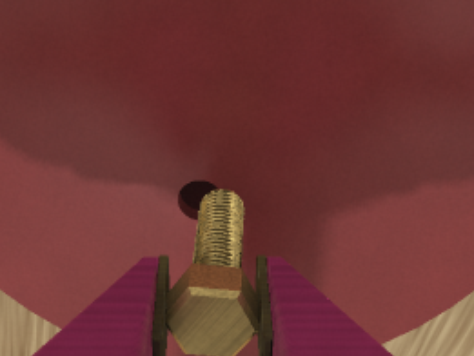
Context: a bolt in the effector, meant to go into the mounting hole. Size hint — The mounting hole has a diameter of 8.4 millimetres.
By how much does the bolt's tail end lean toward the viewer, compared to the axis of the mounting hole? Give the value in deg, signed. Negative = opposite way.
+1
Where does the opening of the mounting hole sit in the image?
(200, 200)
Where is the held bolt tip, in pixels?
(222, 207)
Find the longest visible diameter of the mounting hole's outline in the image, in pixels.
46 px
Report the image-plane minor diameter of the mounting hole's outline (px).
40 px
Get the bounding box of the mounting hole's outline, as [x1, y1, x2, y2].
[177, 180, 223, 220]
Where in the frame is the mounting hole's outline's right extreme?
(223, 203)
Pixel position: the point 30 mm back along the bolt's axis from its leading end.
(212, 311)
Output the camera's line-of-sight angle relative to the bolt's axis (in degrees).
30°
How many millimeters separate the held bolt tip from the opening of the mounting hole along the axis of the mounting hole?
1.9 mm
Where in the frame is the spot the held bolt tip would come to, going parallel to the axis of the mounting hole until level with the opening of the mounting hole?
(222, 201)
